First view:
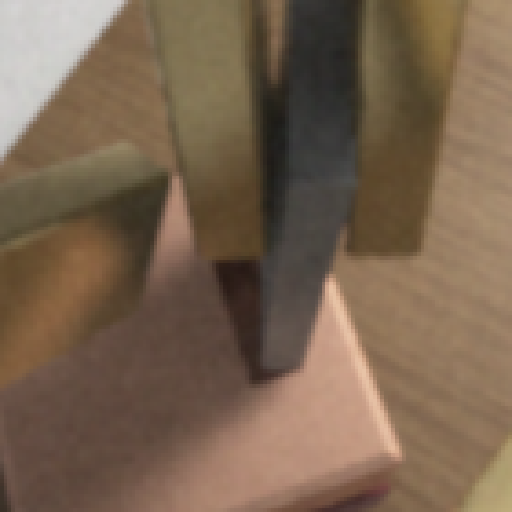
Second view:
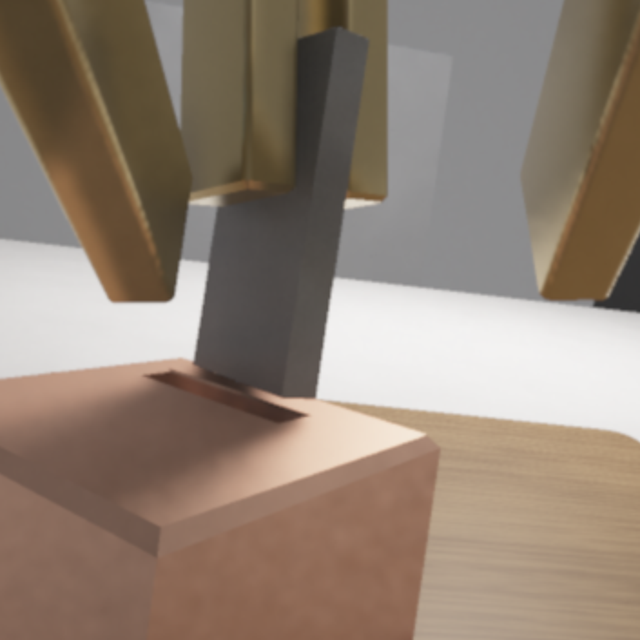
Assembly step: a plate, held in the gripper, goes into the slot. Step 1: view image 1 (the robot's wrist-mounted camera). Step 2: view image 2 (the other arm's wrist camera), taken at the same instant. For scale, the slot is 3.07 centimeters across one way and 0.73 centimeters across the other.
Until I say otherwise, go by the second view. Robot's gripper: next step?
Tilt the plate's upper end 6° nearer to the camera, pivoting on its tip. Roll it 19° anticlockwise, as seen from its upper end. Move the plate 5 mm to the left and 4 mm nearer to the camera. Then push it straight in.
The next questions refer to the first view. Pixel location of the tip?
(281, 278)
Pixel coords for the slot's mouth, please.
(244, 287)
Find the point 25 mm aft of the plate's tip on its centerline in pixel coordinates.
(294, 204)
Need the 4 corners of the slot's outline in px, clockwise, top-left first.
(195, 210), (237, 197), (297, 369), (252, 385)
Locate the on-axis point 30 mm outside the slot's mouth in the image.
(235, 213)
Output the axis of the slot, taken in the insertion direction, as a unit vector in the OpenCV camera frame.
[-0.01, 0.42, 0.91]
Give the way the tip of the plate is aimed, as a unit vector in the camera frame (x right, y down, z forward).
[-0.08, 0.49, 0.87]
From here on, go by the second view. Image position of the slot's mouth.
(218, 393)
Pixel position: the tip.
(249, 381)
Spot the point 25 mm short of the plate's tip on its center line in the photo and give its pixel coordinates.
(272, 232)
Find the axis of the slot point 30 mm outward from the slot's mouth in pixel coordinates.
(243, 207)
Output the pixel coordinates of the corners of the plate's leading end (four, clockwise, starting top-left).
(192, 365), (223, 367), (316, 400), (281, 398)
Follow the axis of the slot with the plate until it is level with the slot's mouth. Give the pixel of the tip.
(248, 390)
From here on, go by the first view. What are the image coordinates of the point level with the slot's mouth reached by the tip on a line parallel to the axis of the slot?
(281, 281)
